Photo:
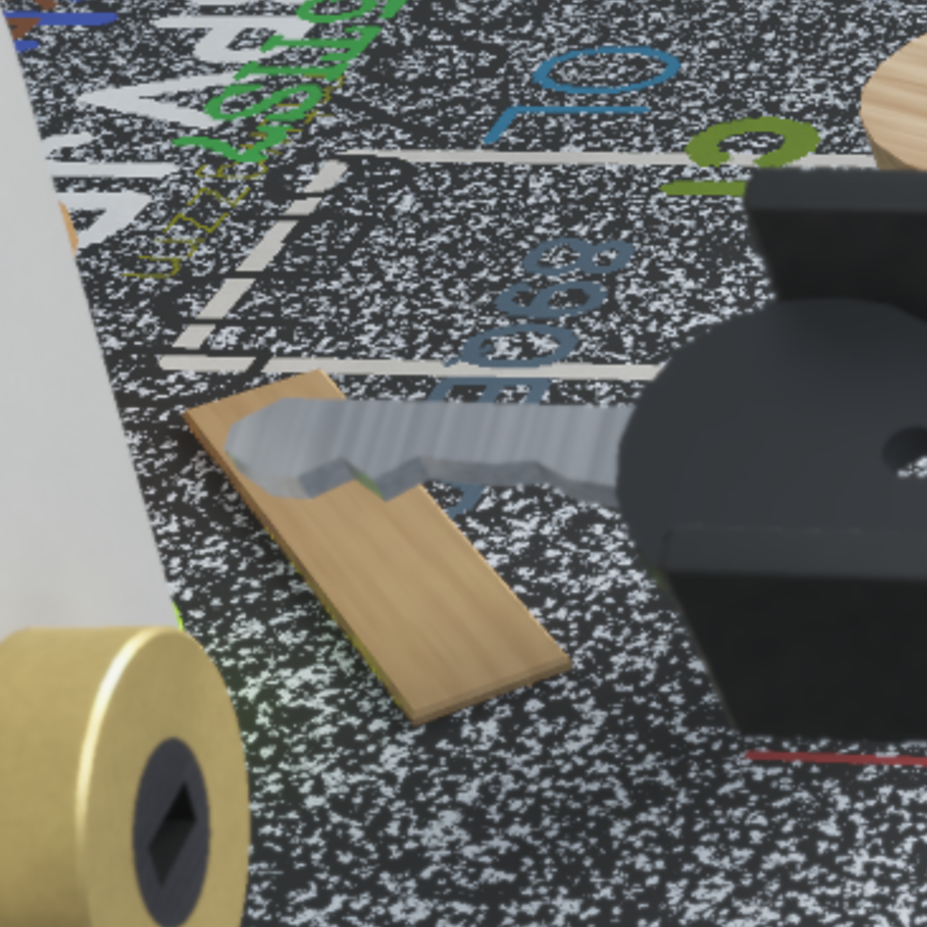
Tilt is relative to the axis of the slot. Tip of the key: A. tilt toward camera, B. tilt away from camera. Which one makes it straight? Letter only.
A

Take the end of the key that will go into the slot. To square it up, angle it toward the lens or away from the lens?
Toward the lens

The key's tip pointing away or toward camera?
away

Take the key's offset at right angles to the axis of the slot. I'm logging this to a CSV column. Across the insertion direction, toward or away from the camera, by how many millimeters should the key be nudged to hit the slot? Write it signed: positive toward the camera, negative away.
6.5

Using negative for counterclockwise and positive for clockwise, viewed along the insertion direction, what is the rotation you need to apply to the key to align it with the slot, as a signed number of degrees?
+25°

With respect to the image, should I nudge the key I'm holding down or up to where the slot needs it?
down

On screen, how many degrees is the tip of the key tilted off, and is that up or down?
3°, up
